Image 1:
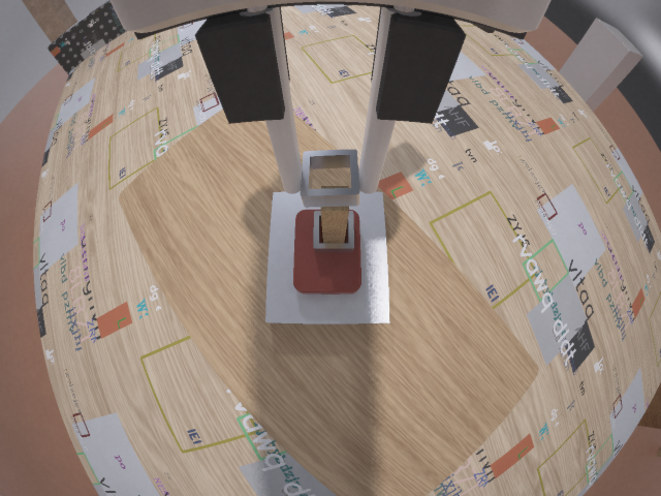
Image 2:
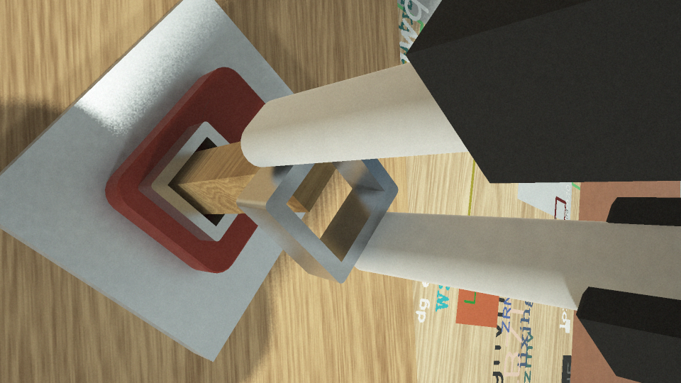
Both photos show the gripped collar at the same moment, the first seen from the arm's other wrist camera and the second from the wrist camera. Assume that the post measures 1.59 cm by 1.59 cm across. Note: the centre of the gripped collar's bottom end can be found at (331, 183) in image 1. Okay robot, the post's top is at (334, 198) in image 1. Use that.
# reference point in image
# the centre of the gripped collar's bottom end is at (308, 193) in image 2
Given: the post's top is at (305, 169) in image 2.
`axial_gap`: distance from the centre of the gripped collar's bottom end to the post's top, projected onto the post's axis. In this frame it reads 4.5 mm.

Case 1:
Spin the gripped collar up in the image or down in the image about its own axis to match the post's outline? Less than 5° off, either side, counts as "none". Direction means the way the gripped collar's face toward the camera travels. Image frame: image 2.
none
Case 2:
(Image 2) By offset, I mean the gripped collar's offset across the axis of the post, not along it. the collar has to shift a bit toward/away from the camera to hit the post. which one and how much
away, 3.5 mm
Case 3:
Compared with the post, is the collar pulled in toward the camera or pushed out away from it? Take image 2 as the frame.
Pulled in
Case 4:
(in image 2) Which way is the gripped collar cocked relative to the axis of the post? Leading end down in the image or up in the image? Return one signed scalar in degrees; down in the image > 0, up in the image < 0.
-6
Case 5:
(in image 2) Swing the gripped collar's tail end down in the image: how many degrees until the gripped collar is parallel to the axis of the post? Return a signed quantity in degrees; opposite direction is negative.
-6
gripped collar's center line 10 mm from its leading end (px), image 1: (330, 173)
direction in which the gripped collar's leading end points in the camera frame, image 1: [0.07, 0.35, 0.93]
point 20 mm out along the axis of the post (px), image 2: (358, 163)
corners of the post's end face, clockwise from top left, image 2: (301, 127), (336, 167), (309, 212), (269, 172)
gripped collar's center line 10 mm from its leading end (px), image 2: (334, 196)
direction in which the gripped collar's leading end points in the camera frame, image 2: [-0.68, -0.06, 0.73]
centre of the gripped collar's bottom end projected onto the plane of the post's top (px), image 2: (297, 194)
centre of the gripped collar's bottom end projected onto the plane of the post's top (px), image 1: (331, 187)
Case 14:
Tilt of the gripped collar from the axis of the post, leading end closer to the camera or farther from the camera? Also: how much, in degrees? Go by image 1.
closer, 5°
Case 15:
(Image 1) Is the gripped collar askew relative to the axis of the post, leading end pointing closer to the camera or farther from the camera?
closer
